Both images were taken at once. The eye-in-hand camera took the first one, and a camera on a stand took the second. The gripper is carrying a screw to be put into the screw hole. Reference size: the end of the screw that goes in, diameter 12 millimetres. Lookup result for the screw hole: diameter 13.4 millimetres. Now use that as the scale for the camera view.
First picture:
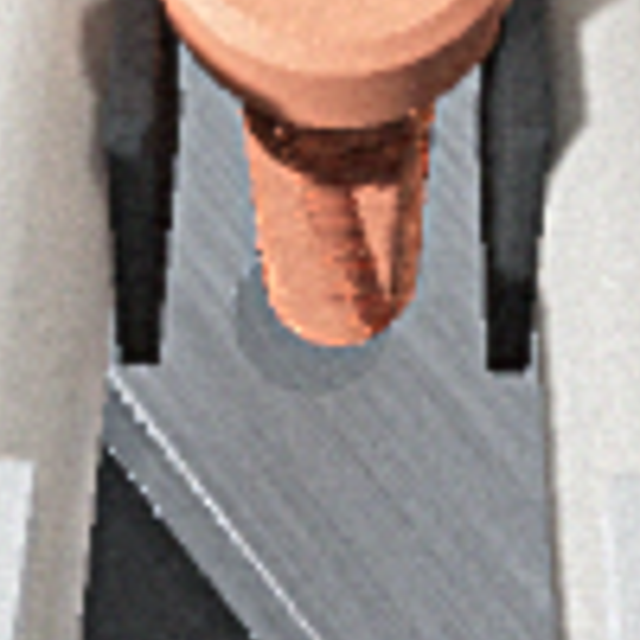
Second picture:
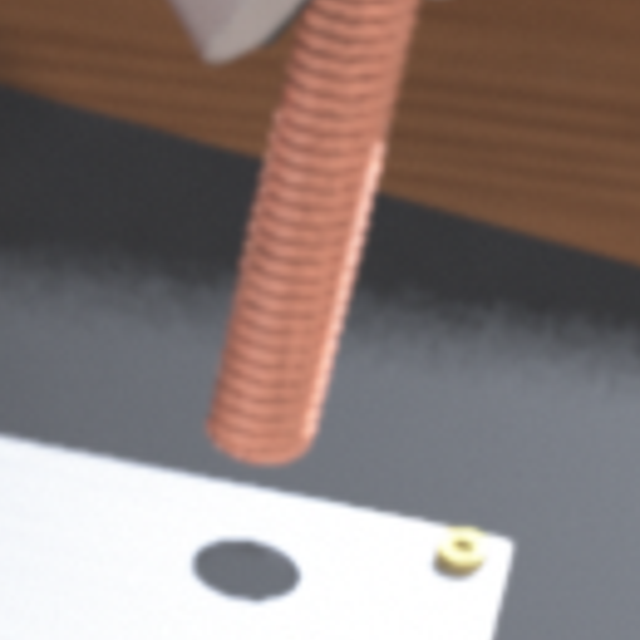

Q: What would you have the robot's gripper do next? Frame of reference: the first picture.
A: Tilt the screw's top 2 degrees right, pivoting on its tip. Shift the screw 2 mm left and 1 mm up in the image. Then guide it straight in.
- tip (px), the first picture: [339, 271]
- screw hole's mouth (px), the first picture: [312, 313]
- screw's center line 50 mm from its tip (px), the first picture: [338, 62]
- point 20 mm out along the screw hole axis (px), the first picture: [320, 252]
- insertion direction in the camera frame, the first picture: [-0.04, 0.34, 0.94]
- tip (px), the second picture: [257, 436]
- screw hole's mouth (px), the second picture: [246, 569]
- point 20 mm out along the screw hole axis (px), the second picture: [276, 428]
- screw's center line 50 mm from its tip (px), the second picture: [351, 41]
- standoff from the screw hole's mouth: 19 mm
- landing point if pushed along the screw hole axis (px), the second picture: [230, 569]
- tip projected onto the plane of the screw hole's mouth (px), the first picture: [331, 326]

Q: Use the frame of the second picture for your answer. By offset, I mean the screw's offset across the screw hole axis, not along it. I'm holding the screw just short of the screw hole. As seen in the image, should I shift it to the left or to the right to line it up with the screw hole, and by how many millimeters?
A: To the right, 2 mm

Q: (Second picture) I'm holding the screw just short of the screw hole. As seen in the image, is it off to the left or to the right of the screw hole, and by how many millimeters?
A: To the left, 2 mm
